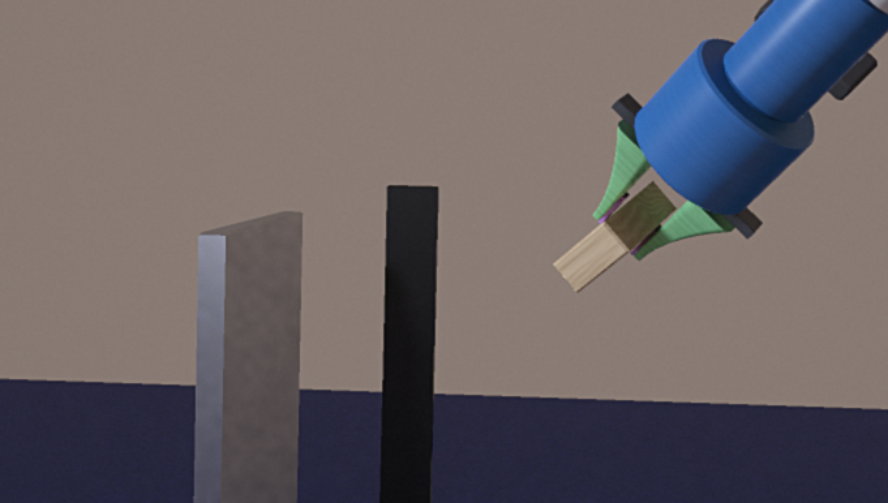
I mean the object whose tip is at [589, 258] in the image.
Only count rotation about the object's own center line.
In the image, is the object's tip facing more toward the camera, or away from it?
Toward
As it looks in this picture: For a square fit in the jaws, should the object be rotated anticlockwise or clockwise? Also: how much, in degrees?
Anticlockwise, 6 deg
